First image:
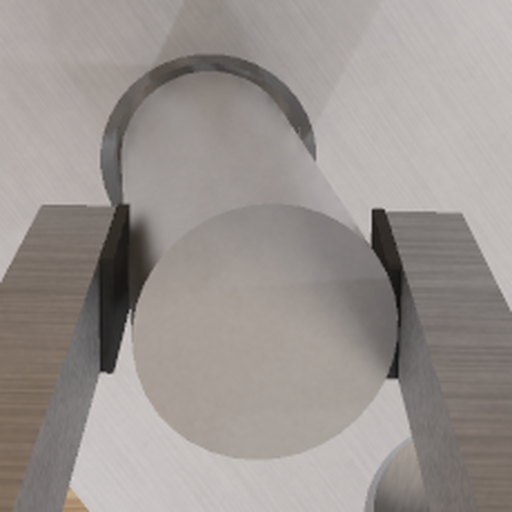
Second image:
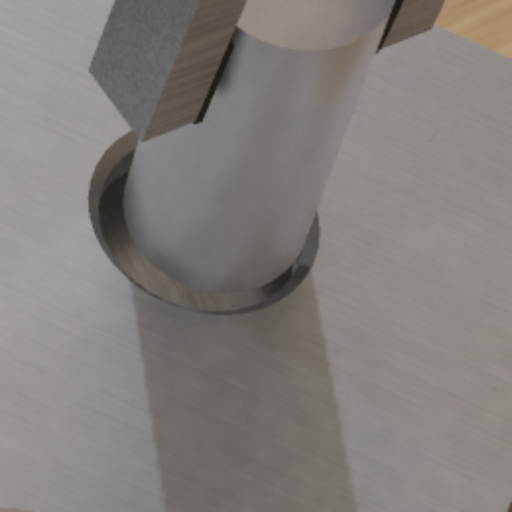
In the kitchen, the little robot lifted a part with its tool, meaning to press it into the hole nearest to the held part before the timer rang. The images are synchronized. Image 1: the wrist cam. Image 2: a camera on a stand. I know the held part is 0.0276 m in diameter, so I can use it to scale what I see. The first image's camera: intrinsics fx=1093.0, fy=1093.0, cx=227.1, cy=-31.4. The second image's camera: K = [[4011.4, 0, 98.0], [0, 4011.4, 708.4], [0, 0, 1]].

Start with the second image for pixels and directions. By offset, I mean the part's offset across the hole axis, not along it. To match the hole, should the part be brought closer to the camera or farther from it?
Farther
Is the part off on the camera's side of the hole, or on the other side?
the camera's side
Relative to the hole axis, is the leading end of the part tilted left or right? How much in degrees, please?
2° right
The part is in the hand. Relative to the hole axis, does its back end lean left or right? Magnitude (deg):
2° left
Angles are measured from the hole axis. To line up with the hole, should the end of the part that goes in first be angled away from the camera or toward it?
toward
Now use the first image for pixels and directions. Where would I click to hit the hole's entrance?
[208, 159]
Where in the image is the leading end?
[208, 156]
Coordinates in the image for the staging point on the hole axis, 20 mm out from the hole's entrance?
[209, 203]
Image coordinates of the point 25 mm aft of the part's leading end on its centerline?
[225, 209]
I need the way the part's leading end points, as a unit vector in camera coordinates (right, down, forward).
[-0.11, -0.12, 0.99]
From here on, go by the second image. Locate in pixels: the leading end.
[216, 210]
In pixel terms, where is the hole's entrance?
[204, 215]
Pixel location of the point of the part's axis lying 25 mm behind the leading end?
[246, 118]
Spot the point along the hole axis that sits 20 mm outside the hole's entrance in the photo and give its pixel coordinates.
[237, 134]
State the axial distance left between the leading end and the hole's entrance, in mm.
3.1
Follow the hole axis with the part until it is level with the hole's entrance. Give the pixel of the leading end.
[211, 222]
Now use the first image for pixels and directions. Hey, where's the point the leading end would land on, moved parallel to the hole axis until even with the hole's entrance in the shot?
[208, 150]
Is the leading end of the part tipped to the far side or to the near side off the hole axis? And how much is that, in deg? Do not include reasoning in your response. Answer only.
1° to the far side
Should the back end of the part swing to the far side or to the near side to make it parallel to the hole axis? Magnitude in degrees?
1° to the far side
